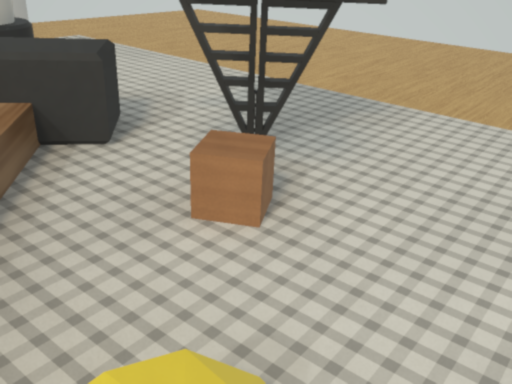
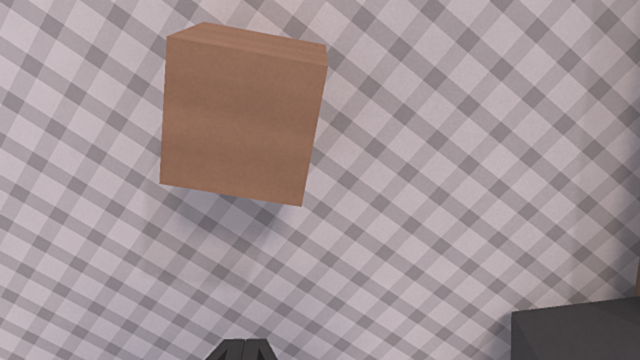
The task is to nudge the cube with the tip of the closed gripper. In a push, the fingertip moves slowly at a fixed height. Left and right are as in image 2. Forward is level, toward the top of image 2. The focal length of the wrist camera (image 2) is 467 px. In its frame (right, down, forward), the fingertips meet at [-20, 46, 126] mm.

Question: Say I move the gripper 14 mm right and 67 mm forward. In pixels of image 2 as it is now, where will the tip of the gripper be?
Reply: [290, 105]

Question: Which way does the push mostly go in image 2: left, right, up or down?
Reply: up

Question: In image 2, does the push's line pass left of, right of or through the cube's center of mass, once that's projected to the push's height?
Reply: Right of it

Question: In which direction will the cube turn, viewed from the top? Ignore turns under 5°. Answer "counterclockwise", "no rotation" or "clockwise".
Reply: counterclockwise

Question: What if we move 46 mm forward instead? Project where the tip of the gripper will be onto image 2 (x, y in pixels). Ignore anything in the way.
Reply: [232, 192]
